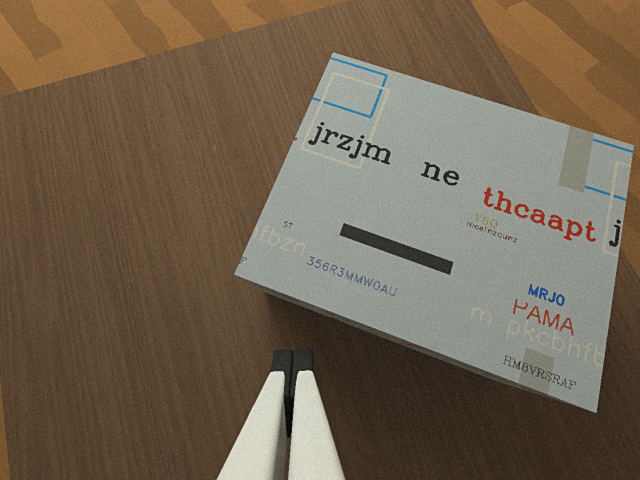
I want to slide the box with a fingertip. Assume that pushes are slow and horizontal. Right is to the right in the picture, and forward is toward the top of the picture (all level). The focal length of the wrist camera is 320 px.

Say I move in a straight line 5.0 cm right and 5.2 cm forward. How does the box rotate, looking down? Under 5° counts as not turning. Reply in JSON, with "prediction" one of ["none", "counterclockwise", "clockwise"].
{"prediction": "none"}

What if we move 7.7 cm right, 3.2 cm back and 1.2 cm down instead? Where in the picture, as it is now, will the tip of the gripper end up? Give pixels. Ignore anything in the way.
(481, 446)

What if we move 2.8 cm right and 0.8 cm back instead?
(365, 388)

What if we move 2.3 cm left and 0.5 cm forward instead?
(238, 355)

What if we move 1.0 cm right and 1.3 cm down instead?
(319, 364)
